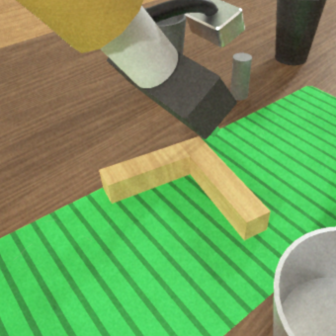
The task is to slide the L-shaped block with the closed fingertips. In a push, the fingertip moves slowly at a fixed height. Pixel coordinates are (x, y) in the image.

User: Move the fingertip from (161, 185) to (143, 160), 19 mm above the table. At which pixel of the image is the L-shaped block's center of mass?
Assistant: (189, 178)

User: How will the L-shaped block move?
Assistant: It slides, and turns clockwise by about 15° (seen from above).
